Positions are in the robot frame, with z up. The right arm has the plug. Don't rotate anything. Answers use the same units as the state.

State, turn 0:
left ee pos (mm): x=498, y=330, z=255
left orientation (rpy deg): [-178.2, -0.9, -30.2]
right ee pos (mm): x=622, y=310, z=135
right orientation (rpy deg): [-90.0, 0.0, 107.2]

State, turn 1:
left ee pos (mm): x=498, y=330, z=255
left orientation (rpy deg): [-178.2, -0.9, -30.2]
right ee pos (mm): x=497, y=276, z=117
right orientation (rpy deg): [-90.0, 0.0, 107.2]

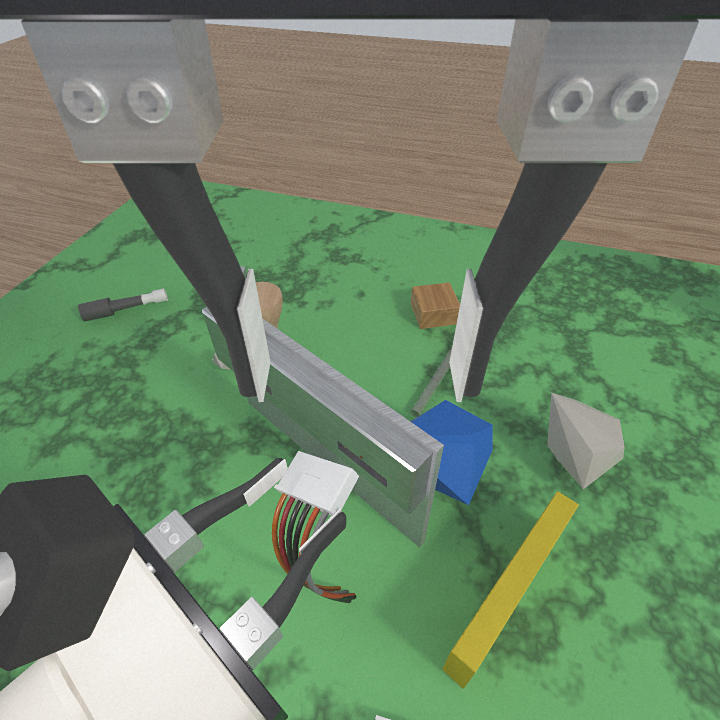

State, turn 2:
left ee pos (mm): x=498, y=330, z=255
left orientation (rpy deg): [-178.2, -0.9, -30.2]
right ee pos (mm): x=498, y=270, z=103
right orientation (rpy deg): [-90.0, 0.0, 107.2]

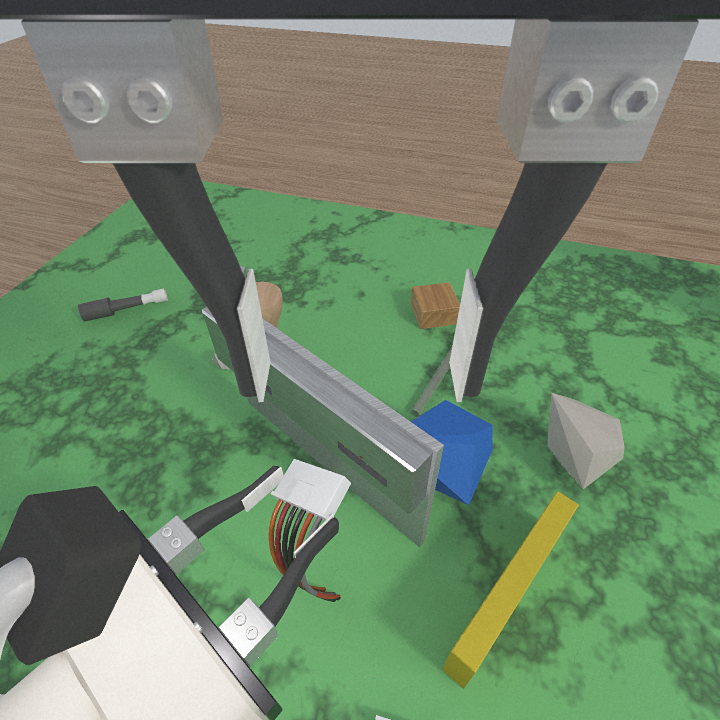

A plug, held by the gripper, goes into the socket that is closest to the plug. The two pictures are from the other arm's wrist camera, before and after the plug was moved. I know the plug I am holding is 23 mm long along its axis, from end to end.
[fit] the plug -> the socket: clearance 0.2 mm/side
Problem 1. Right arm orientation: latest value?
[-90.0, 0.0, 107.2]

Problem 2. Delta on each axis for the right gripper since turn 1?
x=1, y=-6, z=-14

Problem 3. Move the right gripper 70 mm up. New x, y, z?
x=498, y=270, z=173
